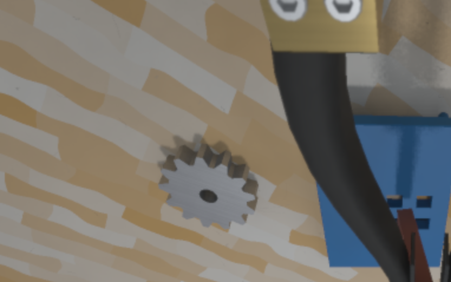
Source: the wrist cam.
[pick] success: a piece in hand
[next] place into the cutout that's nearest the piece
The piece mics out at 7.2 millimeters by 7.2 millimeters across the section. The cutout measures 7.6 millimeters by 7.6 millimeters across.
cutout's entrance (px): x=394, y=201
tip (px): x=404, y=215
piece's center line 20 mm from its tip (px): x=410, y=238
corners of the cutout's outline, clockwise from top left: x=386, y=195, x=402, y=195, x=402, y=207, x=386, y=207
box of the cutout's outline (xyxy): [386, 195, 402, 207]
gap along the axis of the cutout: 10.1 mm
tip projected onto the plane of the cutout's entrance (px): x=403, y=201

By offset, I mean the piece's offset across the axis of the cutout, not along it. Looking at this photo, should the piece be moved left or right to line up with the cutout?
It should be moved left.

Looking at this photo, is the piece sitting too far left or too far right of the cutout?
It's sitting too far right.

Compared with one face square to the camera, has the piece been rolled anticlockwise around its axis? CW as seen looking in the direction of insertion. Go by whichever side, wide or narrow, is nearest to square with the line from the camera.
no

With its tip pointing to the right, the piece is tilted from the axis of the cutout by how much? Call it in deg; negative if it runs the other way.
-6

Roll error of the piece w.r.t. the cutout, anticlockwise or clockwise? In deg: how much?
3 degrees anticlockwise

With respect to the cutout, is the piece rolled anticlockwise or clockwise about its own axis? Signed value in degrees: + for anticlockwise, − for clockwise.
3

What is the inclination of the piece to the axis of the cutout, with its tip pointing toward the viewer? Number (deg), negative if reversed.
-11
